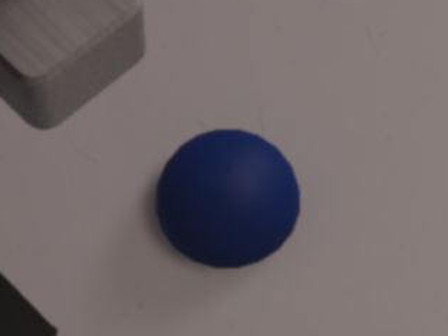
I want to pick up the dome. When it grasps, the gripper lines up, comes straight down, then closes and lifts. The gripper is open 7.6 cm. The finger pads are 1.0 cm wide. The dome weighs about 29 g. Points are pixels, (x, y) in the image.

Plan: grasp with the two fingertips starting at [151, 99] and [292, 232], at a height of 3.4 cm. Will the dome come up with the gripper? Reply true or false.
false
